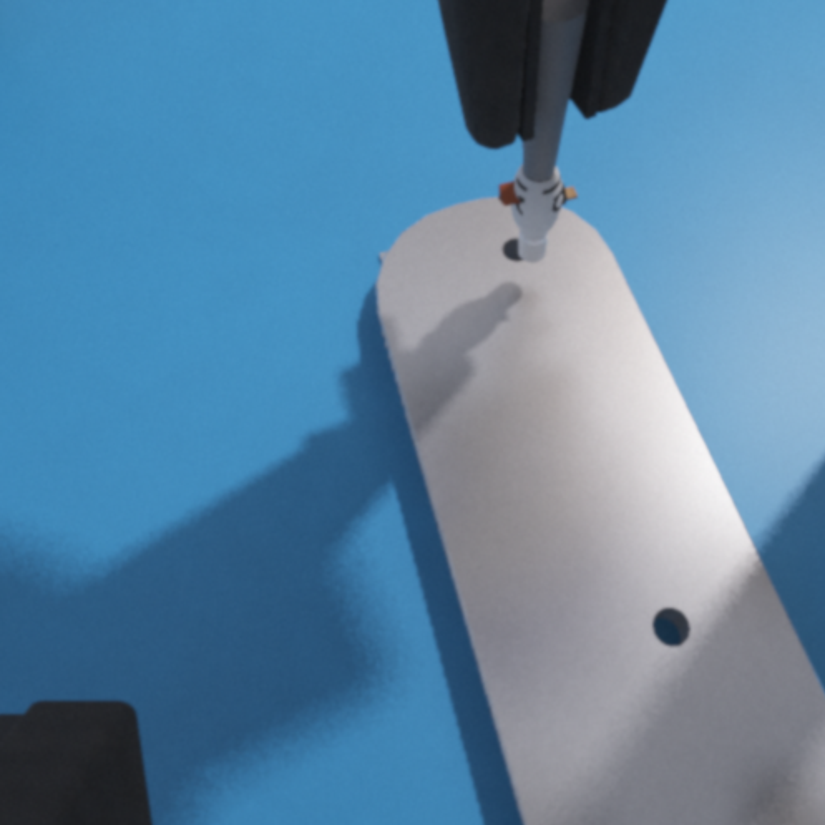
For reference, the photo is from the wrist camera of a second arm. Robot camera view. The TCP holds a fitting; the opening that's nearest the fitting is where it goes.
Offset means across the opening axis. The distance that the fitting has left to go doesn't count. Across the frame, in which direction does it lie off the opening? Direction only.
right
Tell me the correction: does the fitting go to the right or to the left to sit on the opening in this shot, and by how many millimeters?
To the left, 2.6 millimeters
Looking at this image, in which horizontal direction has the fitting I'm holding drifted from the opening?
To the right.
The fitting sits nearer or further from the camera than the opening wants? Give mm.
Nearer, 5.4 mm.
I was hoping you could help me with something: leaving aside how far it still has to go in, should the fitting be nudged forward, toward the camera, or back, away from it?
back
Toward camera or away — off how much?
5.4 mm toward the camera.
